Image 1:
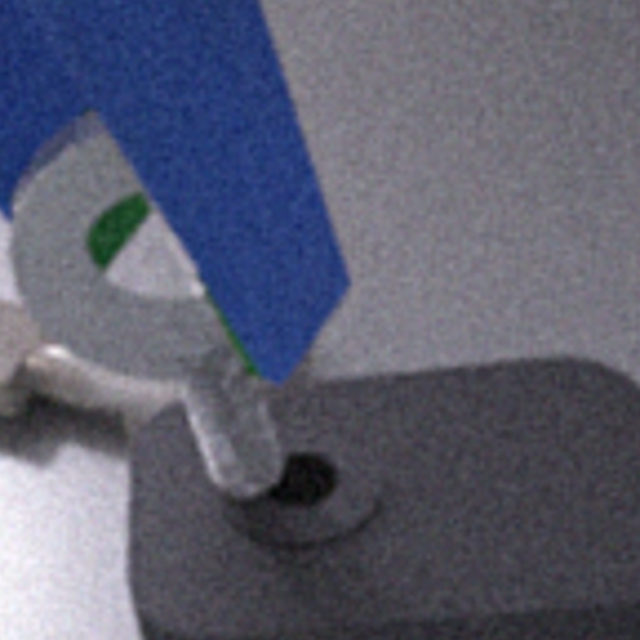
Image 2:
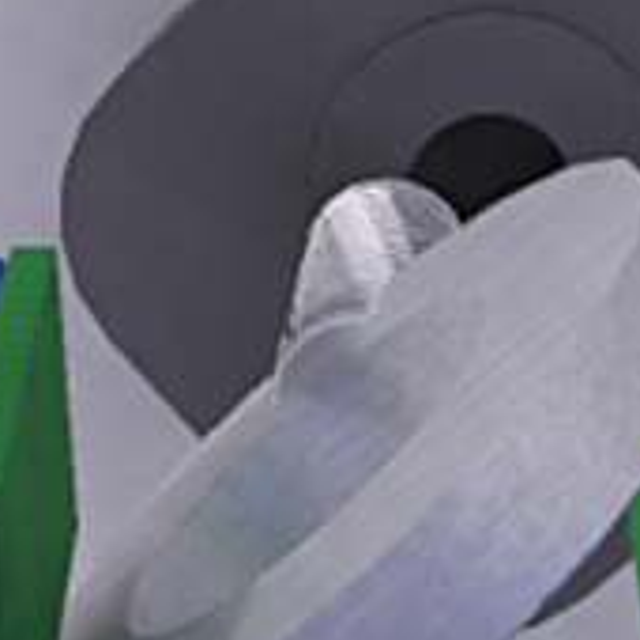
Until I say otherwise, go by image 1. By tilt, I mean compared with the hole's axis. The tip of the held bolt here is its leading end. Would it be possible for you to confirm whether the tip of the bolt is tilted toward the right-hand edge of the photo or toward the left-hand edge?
It is tilted toward the right-hand edge.
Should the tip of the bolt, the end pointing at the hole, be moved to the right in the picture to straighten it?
No
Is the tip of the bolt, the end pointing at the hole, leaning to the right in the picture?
Yes
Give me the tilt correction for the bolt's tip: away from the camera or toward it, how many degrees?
Toward the camera, 2°
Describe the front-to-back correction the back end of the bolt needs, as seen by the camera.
Leaning away from the camera
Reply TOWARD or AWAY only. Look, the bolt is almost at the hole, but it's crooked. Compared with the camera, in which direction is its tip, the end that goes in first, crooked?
AWAY
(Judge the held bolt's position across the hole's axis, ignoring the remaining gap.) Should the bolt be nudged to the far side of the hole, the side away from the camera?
No
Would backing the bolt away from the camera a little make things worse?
Yes
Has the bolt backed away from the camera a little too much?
Yes
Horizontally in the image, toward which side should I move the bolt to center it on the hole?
The right.
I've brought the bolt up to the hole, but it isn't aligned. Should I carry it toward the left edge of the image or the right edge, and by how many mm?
The right edge, 6.7 mm
